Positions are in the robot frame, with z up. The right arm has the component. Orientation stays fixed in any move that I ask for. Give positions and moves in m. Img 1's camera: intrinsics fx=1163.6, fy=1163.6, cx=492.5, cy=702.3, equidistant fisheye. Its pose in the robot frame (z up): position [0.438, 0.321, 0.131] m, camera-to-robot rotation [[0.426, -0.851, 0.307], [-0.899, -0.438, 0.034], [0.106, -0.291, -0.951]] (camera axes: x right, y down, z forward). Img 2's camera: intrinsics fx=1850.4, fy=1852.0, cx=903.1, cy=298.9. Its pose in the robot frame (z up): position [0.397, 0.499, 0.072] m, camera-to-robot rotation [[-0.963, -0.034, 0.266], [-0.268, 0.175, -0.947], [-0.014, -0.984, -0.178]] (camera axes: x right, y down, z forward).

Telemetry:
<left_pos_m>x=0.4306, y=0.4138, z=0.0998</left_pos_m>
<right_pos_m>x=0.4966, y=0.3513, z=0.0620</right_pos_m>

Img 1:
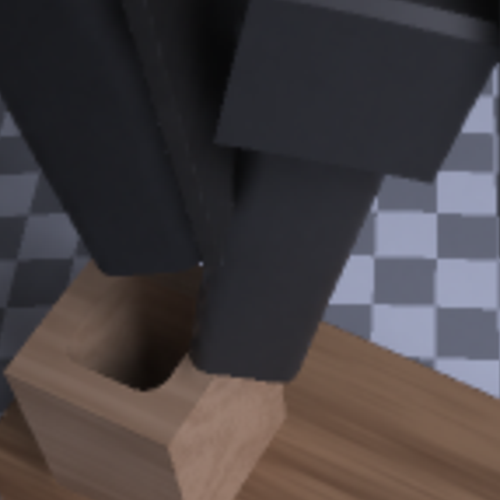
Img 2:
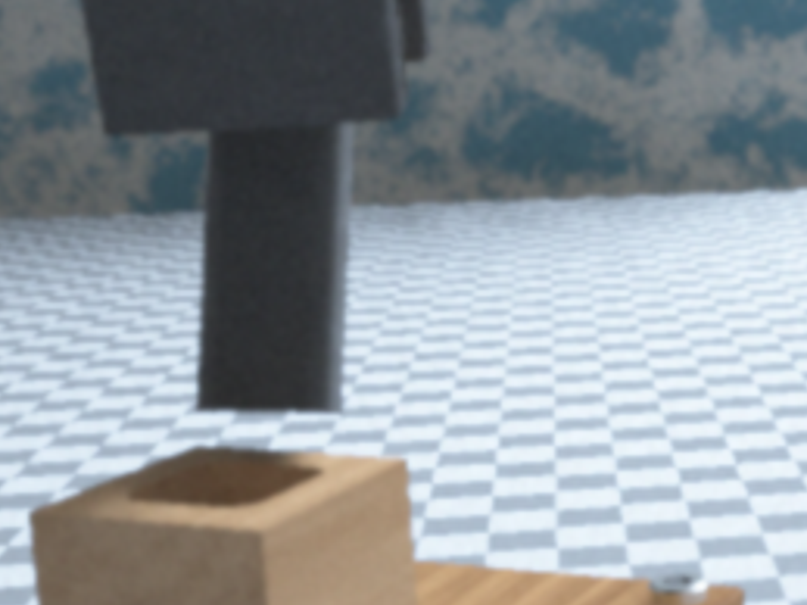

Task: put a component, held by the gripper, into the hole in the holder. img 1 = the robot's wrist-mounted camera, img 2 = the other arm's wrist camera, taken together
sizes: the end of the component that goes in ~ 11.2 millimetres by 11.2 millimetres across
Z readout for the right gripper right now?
0.0620
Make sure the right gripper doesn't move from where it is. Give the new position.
x=0.4966, y=0.3513, z=0.0620
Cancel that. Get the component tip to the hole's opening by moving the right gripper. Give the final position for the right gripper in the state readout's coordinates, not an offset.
x=0.4930, y=0.3630, z=0.0591
